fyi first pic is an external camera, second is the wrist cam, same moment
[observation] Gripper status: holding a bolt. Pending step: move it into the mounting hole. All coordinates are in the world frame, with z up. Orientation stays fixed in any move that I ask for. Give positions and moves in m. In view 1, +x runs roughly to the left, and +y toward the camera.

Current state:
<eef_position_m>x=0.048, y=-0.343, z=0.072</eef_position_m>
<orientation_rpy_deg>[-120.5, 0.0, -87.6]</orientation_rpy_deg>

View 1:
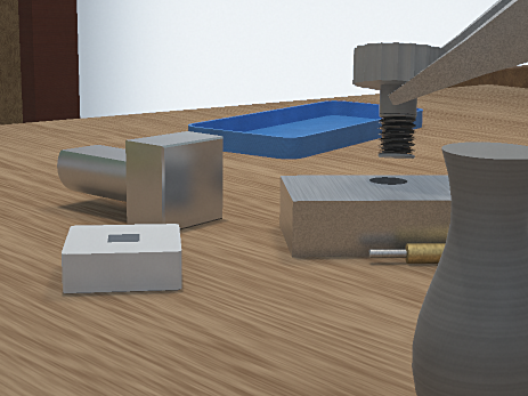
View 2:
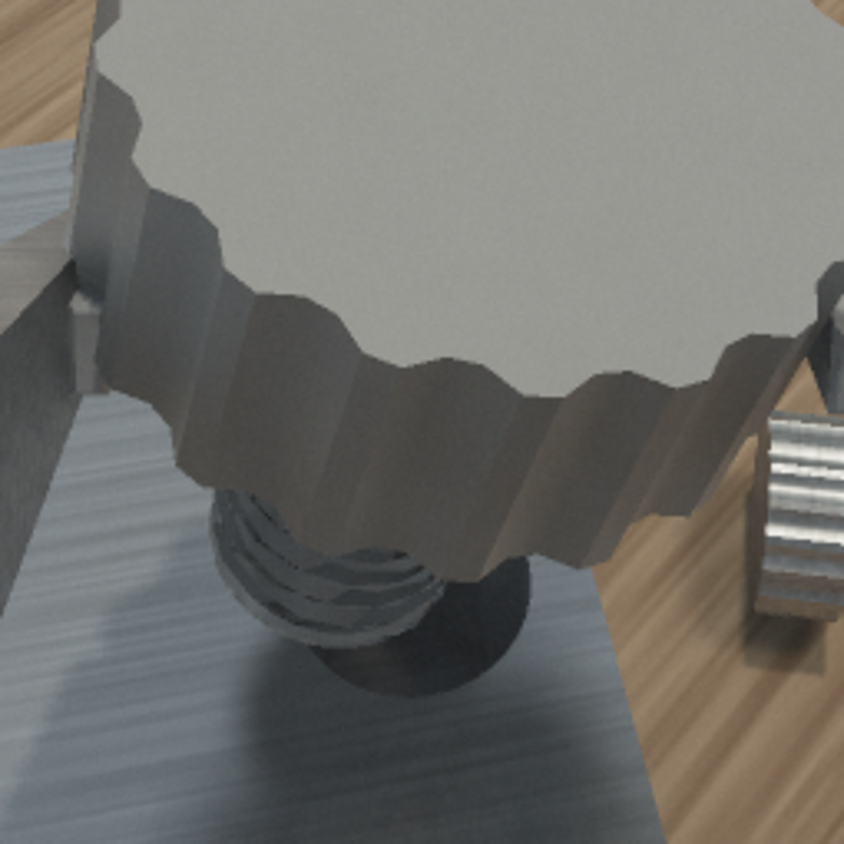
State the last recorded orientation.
[-120.5, 0.0, -87.6]
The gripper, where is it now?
x=0.048, y=-0.343, z=0.072
